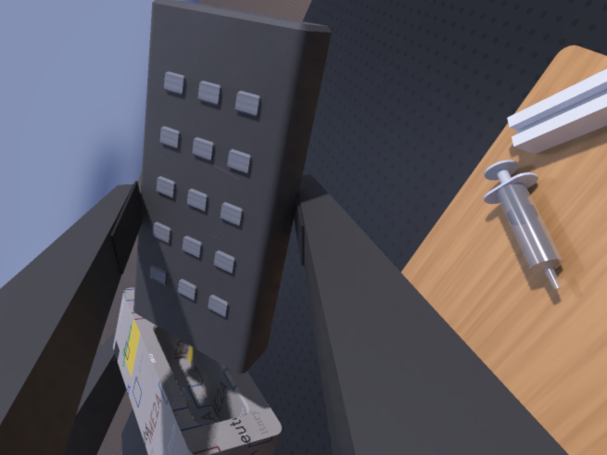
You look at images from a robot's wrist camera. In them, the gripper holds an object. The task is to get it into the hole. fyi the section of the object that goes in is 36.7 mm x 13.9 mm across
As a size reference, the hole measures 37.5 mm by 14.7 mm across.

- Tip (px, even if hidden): [198, 330]
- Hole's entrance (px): [197, 365]
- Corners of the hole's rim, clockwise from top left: [152, 325], [196, 320], [250, 412], [198, 425]
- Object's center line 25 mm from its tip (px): [208, 250]
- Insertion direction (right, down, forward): [-0.25, 0.91, 0.32]
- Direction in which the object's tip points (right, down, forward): [-0.15, 0.91, 0.38]
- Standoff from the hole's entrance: 12.7 mm
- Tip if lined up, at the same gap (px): [207, 328]
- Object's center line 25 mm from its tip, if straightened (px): [219, 249]
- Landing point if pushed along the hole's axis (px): [188, 367]

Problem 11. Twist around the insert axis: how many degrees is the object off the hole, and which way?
31°, counterclockwise

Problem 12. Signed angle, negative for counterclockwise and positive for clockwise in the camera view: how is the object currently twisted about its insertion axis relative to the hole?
-31°

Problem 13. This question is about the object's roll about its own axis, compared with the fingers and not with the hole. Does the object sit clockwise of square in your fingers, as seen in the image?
Yes

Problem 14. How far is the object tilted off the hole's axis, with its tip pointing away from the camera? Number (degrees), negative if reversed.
3

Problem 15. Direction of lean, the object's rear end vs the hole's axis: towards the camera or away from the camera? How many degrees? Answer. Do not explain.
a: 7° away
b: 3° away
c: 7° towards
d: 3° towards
d

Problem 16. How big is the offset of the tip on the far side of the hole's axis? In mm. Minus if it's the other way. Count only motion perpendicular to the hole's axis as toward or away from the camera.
-1.6

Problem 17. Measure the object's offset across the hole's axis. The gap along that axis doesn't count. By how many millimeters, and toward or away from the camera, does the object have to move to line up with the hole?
1.6 mm away from the camera.

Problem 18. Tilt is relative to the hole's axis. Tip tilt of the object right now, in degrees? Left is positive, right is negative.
-6°

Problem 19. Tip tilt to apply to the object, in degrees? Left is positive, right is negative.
+6°

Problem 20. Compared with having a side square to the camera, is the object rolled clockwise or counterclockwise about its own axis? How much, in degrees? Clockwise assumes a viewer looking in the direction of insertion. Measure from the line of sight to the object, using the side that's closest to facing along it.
32° clockwise

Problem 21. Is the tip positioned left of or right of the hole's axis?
Left
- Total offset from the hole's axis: 2.7 mm
